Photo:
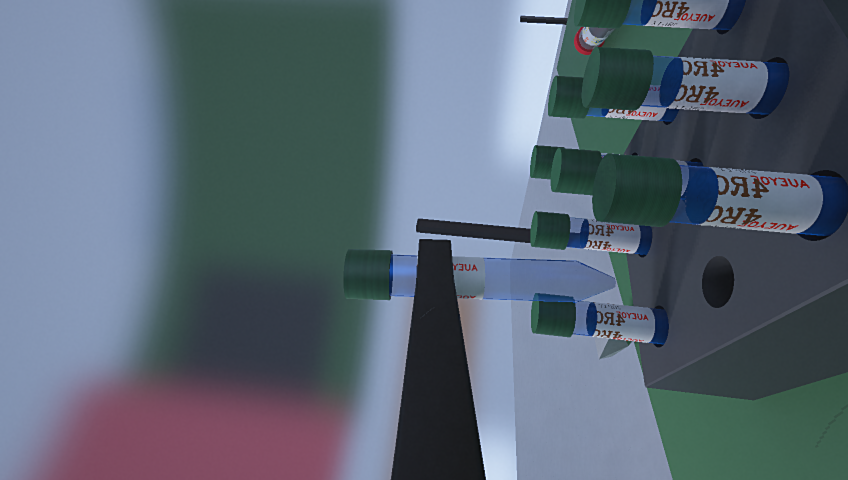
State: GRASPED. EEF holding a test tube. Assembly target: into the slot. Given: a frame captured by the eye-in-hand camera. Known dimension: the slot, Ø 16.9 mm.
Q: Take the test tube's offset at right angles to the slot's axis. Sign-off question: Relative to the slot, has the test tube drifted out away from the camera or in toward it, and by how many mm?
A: Out away from the camera, 3.6 mm
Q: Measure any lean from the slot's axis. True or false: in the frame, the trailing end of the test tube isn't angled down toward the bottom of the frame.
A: False
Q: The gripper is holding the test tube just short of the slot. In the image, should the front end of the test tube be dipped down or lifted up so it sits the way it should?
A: down
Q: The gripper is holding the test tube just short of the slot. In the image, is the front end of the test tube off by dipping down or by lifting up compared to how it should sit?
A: up
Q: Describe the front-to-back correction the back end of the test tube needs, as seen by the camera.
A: Leaning away from the camera
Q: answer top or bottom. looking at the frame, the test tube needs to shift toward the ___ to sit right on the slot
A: top
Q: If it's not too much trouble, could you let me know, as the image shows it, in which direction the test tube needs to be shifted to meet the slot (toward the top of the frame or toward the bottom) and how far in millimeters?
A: Toward the top of the frame, 3.7 mm
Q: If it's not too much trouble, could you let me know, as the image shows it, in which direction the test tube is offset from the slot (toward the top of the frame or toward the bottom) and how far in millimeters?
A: Toward the bottom of the frame, 3.7 mm
